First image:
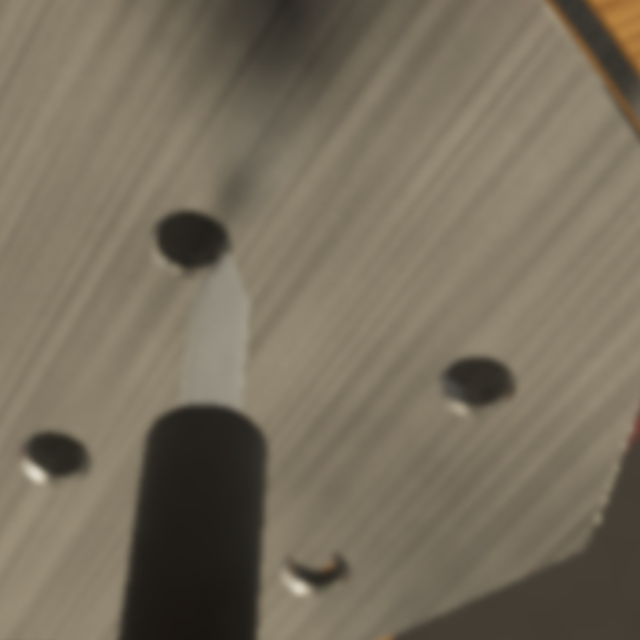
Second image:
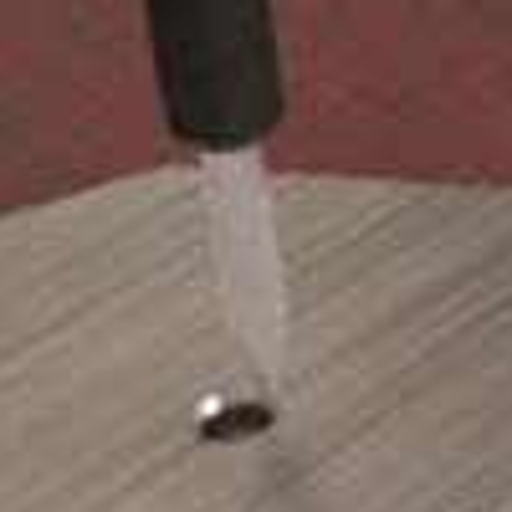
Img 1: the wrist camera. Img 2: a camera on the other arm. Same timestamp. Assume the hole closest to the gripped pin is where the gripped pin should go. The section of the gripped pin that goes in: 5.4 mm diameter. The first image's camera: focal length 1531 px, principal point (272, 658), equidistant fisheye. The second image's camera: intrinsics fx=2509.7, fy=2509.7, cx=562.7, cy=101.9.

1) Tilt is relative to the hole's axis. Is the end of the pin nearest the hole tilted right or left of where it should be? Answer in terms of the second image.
left

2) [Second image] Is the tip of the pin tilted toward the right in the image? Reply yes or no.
no

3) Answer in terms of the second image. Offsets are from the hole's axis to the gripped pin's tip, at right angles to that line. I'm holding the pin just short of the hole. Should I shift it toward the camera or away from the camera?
I should shift it away from the camera.

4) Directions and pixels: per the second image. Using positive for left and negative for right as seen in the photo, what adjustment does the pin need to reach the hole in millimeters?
+3.7 mm

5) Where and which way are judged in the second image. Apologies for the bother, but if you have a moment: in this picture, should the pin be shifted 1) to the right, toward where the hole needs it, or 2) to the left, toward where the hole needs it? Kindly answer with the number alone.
2
